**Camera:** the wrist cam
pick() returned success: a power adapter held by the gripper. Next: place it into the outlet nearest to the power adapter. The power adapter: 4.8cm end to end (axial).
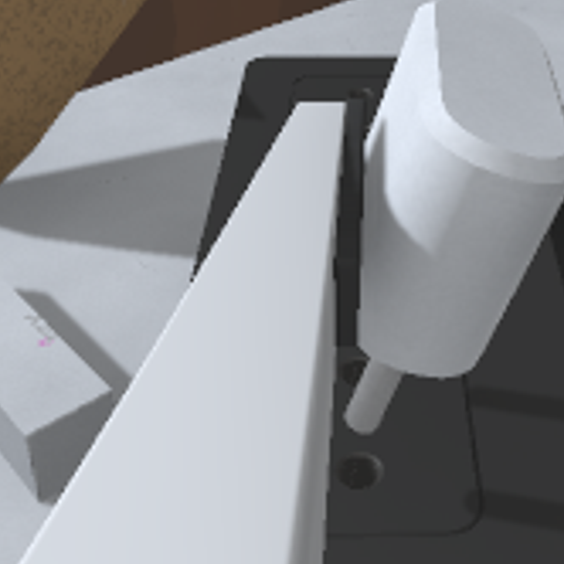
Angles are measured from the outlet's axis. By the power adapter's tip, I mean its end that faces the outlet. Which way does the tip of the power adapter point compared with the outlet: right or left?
Left
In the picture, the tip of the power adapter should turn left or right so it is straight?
right
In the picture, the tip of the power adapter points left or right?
left
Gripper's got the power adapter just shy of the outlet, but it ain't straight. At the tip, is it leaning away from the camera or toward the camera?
Away
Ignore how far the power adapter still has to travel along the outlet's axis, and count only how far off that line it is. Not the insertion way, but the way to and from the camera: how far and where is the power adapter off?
1.6 mm too close to the camera
